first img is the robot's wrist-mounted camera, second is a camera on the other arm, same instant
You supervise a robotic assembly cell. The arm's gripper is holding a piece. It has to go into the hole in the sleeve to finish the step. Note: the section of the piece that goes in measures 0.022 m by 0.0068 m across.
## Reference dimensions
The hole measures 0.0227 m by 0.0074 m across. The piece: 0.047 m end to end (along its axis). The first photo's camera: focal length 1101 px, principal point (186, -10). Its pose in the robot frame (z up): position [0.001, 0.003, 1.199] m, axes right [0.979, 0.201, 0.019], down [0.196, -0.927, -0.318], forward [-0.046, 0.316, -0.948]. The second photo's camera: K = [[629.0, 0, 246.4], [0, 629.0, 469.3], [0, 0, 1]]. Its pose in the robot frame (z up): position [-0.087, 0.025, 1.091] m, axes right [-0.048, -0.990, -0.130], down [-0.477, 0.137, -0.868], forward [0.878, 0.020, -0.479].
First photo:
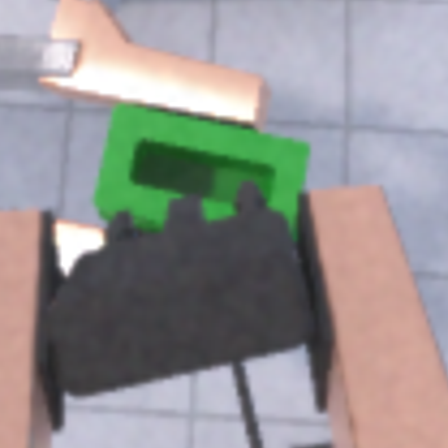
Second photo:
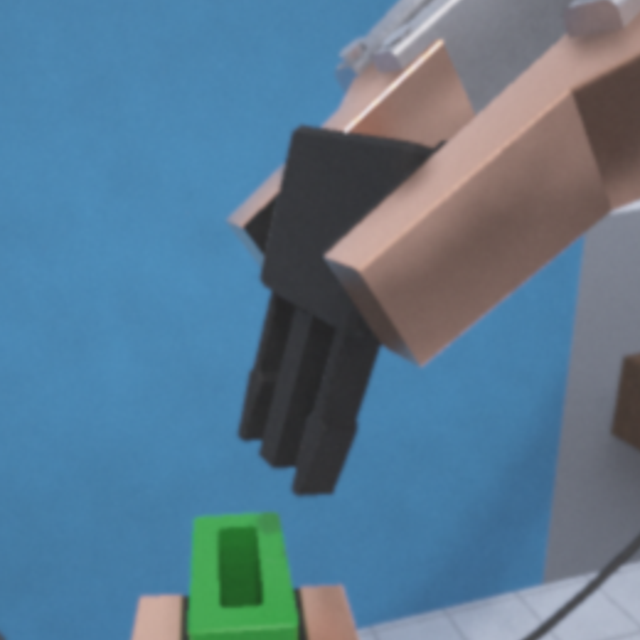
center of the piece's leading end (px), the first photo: (190, 218)
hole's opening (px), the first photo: (202, 174)
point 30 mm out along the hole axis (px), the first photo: (204, 157)
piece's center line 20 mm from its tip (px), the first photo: (186, 256)
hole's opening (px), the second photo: (239, 563)
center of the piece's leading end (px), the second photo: (282, 463)
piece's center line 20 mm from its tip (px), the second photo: (315, 341)
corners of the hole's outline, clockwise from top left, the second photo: (217, 527), (256, 525), (265, 605), (218, 608)
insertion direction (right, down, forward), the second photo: [0.04, 0.87, 0.48]
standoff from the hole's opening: 19 mm
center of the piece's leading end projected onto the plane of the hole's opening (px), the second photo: (284, 561)
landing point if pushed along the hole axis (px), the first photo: (190, 223)
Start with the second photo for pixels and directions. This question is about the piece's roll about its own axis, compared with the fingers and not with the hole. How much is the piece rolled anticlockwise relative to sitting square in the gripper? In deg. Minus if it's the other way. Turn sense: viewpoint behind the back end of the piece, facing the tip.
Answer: 10
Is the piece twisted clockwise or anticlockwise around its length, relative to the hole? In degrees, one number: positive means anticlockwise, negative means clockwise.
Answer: 25
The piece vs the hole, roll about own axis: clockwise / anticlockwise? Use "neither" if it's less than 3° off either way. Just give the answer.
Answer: anticlockwise
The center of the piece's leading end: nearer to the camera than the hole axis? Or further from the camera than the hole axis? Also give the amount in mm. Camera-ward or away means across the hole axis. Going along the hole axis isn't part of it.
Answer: 0 mm
